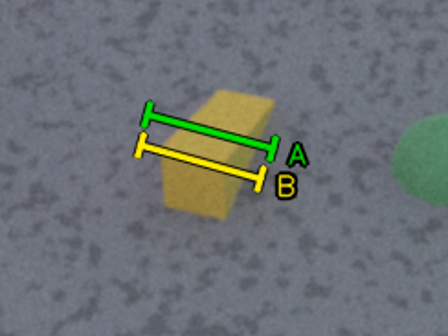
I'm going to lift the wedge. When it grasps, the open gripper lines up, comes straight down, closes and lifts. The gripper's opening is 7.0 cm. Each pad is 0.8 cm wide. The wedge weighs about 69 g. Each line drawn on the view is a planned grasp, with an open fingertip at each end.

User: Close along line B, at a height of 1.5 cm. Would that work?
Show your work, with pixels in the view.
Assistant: Open fingertips: (140, 145) and (260, 178)
Way in: clear.
The fingers overlap it by 2.1 cm from their tips.
Width at the pads: 3.4 cm
Once gripped, the pads press on it head-on.
Weight: about 69 g
Center of mass: (214, 150), 1.2 cm horizontally from the middle of where it's gripped
The pads can hold that.
Answer: Yes.
